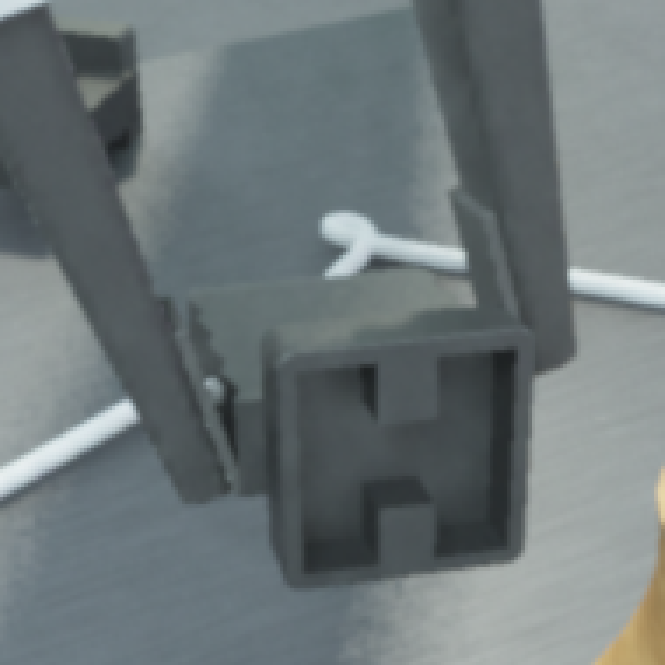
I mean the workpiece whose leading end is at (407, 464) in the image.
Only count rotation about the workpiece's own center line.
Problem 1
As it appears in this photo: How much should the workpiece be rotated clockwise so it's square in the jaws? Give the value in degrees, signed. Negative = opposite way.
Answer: -15.6
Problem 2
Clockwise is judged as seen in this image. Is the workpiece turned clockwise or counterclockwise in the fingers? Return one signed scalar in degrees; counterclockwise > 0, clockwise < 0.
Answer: -15.6
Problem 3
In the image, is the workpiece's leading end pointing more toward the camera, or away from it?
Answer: toward
